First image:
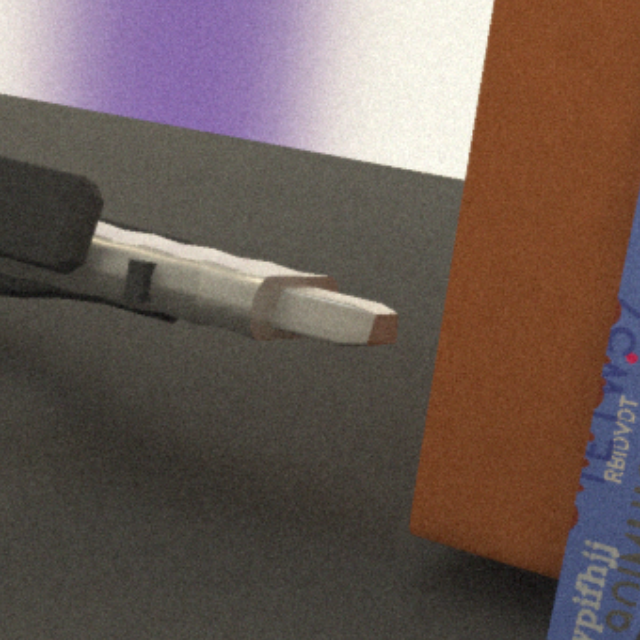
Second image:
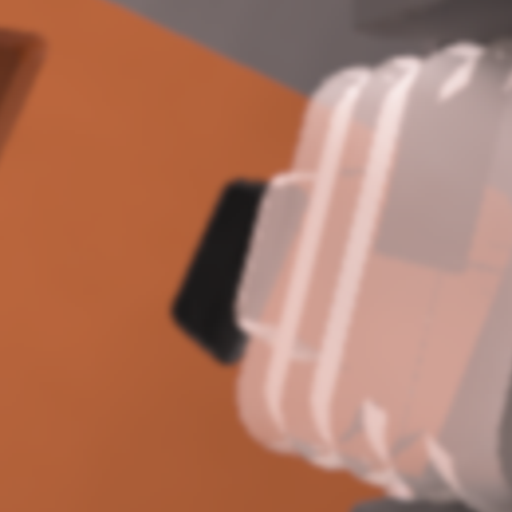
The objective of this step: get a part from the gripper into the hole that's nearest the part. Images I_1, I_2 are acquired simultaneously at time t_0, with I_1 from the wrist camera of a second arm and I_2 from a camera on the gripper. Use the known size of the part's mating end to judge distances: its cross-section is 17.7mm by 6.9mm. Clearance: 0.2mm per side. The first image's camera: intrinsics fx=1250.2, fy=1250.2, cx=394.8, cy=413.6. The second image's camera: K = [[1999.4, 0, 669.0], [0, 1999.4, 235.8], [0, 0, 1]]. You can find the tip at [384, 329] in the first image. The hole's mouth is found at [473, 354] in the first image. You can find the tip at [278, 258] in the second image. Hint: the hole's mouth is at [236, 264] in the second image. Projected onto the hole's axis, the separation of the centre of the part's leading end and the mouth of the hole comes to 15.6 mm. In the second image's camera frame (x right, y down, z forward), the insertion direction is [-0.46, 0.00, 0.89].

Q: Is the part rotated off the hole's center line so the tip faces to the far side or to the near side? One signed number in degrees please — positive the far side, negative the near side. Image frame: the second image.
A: 0

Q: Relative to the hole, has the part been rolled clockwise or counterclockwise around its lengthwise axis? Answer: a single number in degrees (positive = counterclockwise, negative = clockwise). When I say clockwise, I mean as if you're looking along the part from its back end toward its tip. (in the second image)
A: 9

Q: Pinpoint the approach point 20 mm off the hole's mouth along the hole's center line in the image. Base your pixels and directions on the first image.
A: [361, 326]

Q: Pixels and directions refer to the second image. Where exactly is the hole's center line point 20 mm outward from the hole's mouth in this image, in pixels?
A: [295, 267]

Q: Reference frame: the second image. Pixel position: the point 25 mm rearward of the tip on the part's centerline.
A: [365, 261]

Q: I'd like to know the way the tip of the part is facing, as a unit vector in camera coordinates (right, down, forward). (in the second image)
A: [-0.46, 0.00, 0.89]

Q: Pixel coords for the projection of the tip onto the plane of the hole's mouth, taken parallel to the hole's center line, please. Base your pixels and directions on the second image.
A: [233, 256]

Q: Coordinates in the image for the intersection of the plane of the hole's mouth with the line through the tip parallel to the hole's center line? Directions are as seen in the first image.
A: [472, 351]
